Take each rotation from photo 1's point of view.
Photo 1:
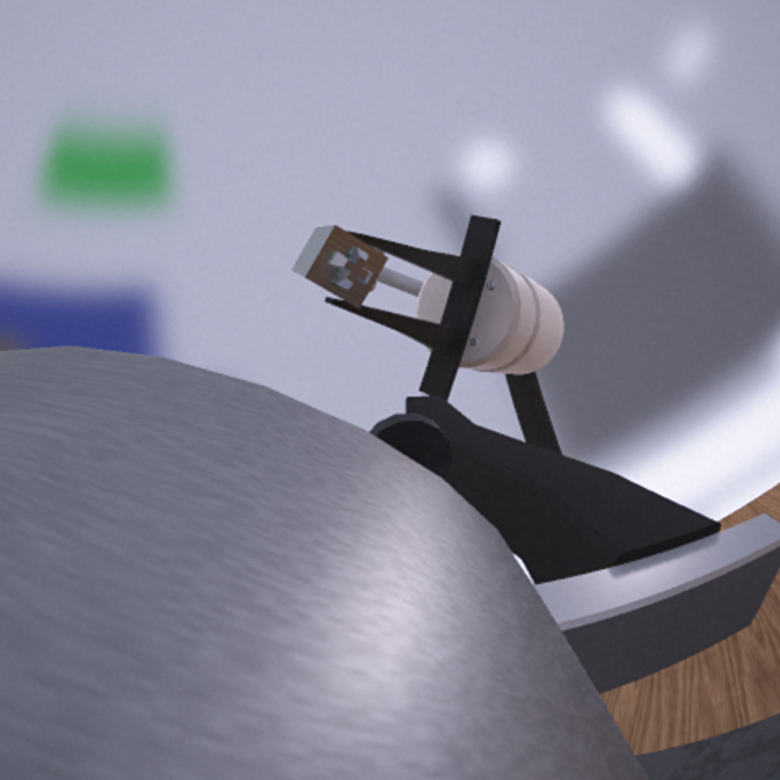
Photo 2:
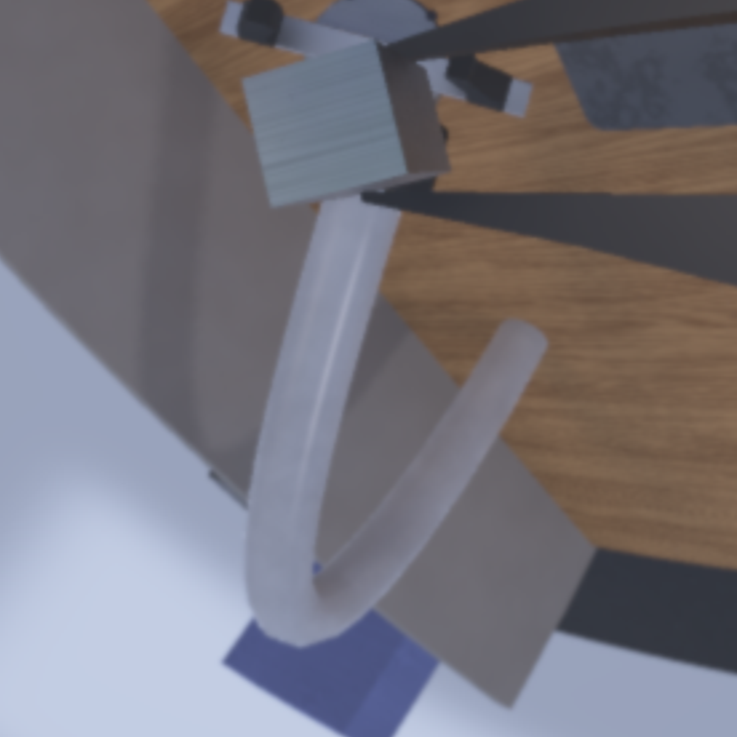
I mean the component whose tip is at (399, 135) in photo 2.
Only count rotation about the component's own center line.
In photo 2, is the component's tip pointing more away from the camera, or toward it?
away
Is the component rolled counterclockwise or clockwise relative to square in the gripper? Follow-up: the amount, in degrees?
14 degrees clockwise
